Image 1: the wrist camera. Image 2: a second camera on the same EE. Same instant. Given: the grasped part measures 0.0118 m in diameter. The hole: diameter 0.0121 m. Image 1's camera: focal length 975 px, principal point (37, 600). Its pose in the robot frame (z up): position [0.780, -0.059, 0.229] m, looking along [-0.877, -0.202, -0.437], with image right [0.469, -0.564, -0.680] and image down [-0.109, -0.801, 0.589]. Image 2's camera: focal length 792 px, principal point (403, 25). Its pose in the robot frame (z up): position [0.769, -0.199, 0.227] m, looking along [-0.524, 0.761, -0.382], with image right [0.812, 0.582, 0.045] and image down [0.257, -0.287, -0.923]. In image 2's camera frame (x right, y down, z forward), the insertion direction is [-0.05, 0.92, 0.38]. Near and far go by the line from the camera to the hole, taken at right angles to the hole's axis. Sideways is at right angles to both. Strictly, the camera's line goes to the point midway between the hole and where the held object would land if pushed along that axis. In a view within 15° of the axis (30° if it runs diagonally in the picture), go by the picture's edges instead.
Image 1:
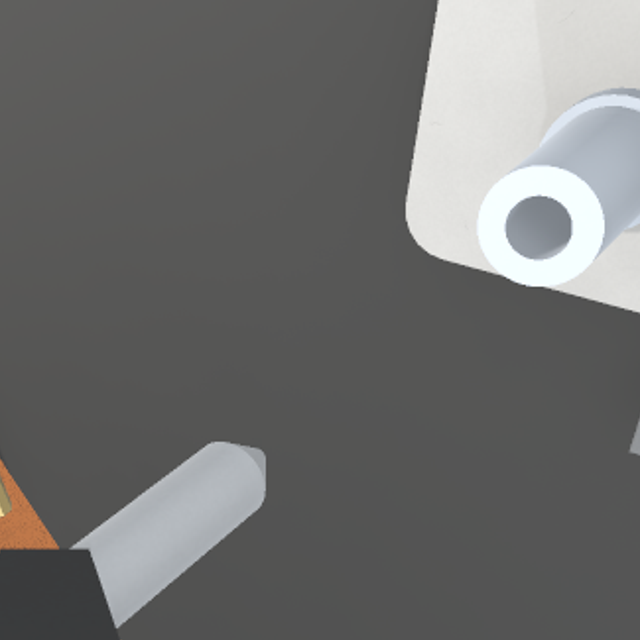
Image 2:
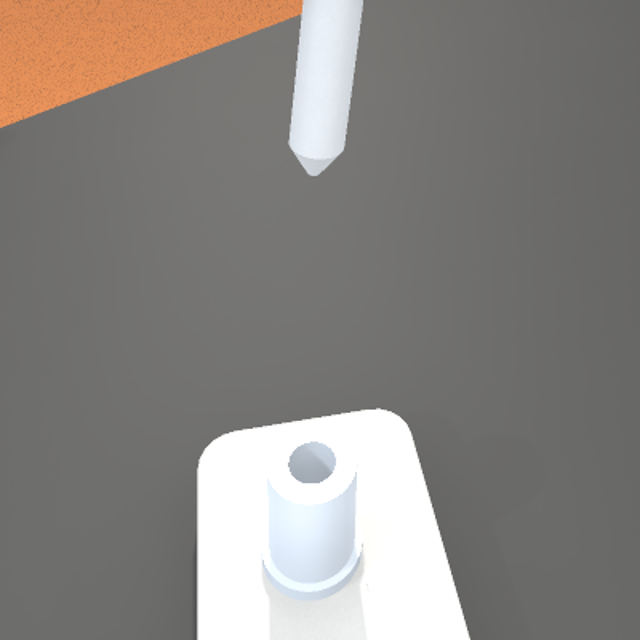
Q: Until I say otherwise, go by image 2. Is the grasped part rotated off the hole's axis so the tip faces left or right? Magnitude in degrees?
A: 5 degrees left
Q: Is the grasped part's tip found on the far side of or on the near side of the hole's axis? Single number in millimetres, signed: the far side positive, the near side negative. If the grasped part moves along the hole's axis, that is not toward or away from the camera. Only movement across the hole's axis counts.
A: 3.6
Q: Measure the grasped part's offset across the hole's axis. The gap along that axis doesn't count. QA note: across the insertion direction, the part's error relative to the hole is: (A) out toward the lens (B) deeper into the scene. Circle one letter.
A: B
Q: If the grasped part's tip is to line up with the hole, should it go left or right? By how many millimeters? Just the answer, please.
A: 0.1 mm left
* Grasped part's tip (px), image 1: (257, 456)
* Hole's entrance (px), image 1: (538, 228)
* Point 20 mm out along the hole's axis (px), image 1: (486, 276)
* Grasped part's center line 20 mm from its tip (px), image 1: (176, 521)
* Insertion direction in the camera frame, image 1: [0.68, -0.59, 0.44]
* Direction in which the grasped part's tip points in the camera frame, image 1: [0.68, -0.53, 0.51]
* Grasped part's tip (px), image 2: (313, 172)
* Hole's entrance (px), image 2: (312, 462)
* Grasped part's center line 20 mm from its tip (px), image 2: (322, 90)
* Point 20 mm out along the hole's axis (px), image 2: (312, 403)
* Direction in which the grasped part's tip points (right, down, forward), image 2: [-0.14, 0.92, 0.37]
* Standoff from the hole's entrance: 83.8 mm
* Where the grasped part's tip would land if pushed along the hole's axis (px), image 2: (312, 449)
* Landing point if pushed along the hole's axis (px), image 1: (519, 220)
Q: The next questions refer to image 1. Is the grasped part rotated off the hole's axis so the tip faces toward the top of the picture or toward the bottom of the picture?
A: Down
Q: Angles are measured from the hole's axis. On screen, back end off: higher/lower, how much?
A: Higher, 2°
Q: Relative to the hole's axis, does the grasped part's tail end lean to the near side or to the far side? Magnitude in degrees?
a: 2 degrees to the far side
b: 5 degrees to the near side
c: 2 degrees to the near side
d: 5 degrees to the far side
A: b
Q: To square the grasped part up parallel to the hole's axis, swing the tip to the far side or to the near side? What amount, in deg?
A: 5 degrees to the near side
